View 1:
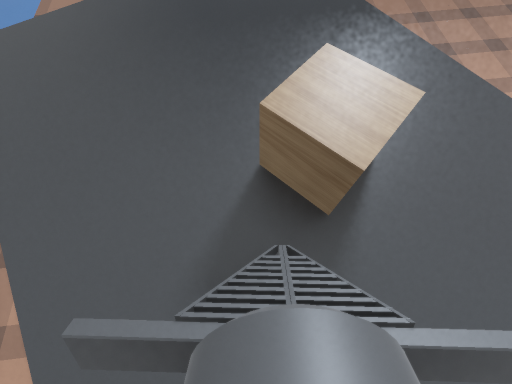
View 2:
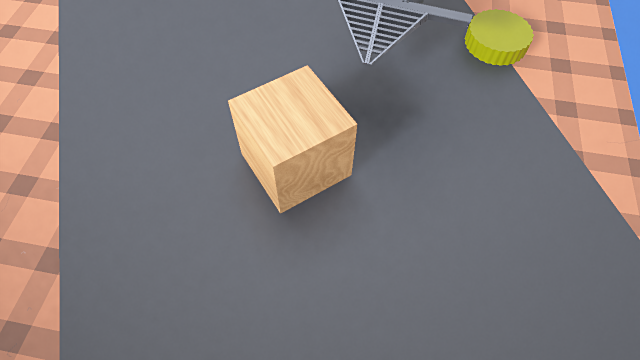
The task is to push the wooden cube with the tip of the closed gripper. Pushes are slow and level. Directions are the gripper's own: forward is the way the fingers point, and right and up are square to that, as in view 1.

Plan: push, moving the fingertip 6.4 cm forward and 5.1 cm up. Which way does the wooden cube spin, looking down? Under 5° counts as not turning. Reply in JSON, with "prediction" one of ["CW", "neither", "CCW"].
{"prediction": "CW"}

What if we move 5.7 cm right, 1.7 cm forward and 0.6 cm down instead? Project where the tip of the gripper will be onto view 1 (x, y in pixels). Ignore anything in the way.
(384, 237)

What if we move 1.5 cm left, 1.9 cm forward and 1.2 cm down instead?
(251, 242)
